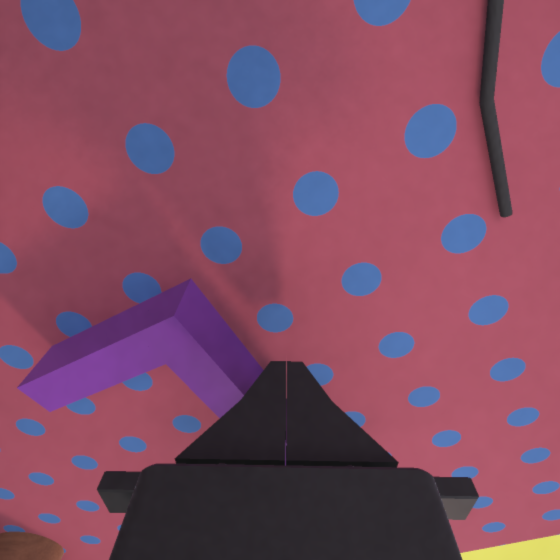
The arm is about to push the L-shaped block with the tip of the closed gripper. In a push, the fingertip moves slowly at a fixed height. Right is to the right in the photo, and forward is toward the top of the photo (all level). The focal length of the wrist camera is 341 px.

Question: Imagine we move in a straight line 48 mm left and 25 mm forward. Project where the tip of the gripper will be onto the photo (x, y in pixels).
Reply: (162, 320)

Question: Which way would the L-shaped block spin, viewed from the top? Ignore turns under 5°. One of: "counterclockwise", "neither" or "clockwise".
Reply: counterclockwise

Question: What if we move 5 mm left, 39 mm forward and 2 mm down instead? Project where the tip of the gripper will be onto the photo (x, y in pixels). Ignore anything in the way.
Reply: (275, 288)

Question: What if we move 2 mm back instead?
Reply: (286, 372)
